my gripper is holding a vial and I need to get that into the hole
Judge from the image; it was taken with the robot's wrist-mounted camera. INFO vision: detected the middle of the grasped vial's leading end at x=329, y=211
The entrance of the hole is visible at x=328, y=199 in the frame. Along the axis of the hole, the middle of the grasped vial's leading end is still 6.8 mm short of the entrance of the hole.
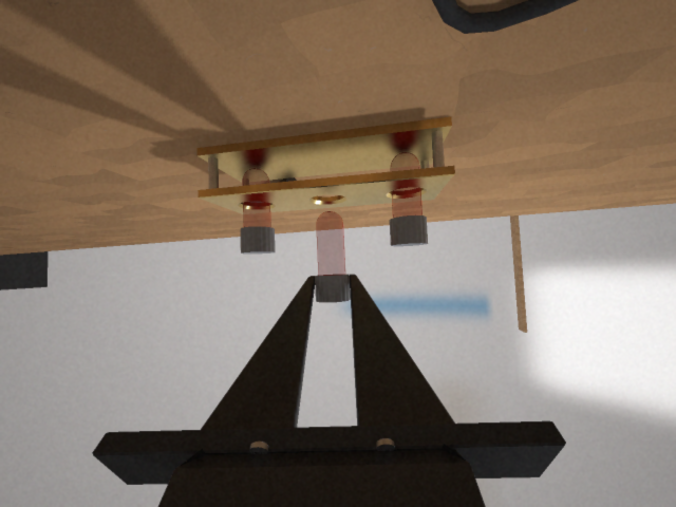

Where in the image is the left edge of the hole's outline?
x=312, y=200

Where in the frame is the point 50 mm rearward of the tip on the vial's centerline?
x=333, y=297

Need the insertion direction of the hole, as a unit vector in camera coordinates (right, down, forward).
[-0.04, -1.00, 0.05]

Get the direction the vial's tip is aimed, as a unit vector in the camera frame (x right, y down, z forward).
[-0.05, -1.00, 0.05]

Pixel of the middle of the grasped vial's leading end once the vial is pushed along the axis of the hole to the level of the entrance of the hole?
x=328, y=200

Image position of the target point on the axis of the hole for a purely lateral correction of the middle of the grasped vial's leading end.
x=328, y=211

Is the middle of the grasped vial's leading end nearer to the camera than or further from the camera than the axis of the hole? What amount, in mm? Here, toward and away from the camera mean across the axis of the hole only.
Unclear from this view: probably between 2.0 mm nearer and 8.0 mm further. I'd look again from closer, or from another side.
